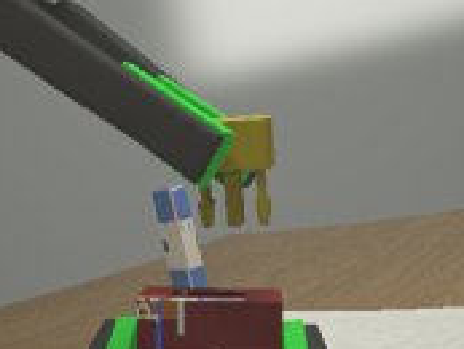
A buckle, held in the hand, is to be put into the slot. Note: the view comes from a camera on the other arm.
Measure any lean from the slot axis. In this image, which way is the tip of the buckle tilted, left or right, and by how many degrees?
Right, 5 degrees
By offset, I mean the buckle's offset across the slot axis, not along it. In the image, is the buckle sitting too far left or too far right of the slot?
Right
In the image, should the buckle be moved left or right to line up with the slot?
Left
